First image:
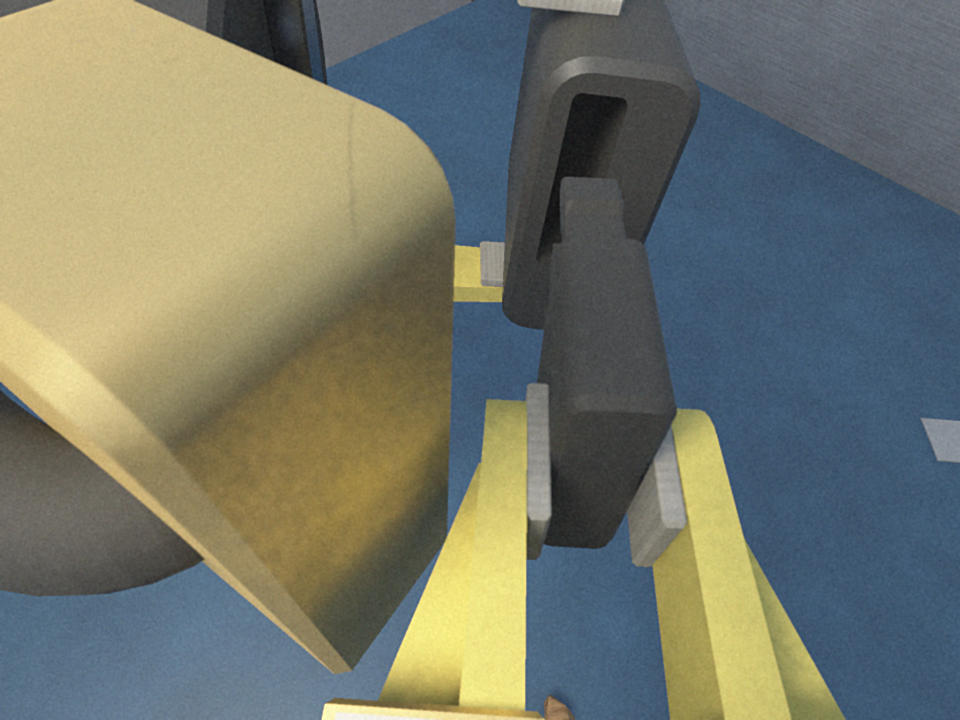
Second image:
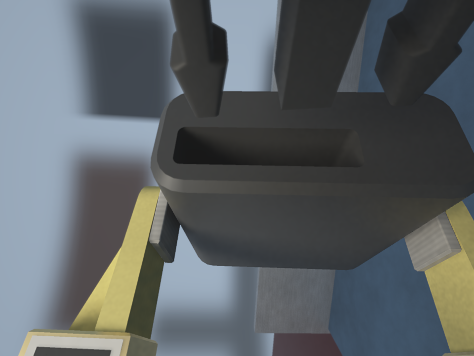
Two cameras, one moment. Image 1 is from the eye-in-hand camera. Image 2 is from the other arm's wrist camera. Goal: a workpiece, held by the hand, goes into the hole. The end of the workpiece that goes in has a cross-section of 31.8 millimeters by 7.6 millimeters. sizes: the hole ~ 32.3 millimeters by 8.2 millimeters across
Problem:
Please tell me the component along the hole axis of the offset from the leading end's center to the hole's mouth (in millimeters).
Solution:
12

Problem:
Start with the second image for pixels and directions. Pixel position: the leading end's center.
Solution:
(300, 90)

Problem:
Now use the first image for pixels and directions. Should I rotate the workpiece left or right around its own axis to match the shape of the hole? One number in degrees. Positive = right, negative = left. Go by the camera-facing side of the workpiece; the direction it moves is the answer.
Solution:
5

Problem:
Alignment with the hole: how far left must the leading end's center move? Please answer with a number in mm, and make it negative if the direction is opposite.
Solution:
-1

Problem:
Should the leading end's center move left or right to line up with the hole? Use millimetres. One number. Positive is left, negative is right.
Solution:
-1

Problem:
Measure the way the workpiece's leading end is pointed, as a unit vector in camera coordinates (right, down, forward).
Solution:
[0.06, -0.78, 0.62]

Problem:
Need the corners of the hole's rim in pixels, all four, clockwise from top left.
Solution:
(573, 91), (630, 98), (577, 267), (534, 262)

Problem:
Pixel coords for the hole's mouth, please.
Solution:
(576, 191)

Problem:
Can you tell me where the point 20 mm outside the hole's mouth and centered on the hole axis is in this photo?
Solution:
(582, 275)

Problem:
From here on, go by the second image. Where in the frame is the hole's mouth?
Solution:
(267, 145)

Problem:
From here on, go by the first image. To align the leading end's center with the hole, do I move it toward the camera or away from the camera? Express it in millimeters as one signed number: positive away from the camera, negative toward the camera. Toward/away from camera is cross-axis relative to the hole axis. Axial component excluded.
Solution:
-4

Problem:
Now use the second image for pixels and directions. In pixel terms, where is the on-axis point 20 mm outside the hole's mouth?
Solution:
(280, 36)

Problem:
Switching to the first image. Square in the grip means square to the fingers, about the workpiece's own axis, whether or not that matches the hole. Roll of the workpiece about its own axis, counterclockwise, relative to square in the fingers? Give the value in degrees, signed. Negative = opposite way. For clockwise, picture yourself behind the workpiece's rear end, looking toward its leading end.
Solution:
0

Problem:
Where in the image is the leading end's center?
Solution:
(575, 257)

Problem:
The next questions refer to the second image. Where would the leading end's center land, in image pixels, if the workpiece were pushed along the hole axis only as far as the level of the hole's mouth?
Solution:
(288, 145)

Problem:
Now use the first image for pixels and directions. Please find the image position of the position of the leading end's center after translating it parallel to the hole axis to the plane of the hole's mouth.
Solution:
(572, 210)

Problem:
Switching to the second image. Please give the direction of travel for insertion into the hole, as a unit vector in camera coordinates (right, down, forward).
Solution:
[0.02, 0.51, 0.86]

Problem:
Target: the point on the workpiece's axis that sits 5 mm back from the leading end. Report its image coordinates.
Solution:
(307, 58)

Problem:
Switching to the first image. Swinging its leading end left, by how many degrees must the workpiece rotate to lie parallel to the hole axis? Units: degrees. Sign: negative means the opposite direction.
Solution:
0
